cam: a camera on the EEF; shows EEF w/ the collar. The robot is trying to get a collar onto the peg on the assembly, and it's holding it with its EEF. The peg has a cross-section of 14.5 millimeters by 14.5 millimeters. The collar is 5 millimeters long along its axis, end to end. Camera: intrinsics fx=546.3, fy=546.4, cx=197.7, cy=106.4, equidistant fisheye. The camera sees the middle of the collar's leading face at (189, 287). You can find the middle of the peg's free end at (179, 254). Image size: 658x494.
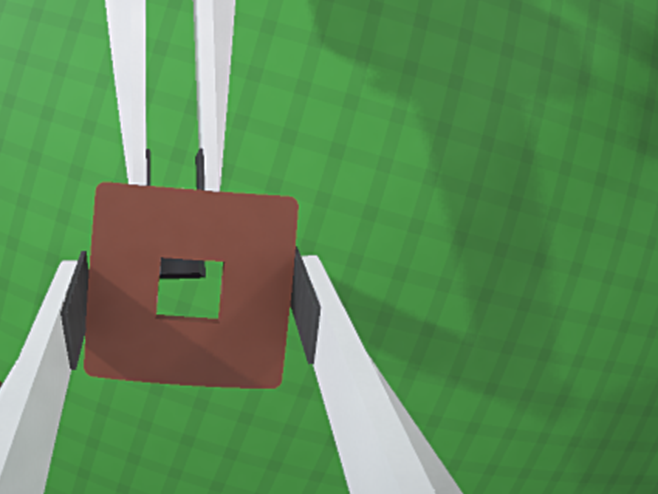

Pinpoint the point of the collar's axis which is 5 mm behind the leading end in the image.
(190, 290)

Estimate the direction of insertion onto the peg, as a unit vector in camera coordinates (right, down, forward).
[-0.08, 0.13, 0.99]

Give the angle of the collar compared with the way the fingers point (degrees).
22°

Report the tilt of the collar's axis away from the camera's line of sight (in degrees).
11°

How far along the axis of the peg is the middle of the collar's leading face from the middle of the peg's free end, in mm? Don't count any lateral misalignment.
Can't tell exactly when looking along the axis: about 11 to 28 mm. A look from the side would help.

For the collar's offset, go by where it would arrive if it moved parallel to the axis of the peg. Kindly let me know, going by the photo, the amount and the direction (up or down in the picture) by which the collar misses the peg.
Down, 6 mm

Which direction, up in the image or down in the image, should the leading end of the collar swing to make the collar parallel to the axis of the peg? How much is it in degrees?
0°

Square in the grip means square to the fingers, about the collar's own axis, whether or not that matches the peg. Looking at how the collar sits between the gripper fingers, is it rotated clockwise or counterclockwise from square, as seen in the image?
Clockwise

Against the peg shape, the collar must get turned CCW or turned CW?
CCW
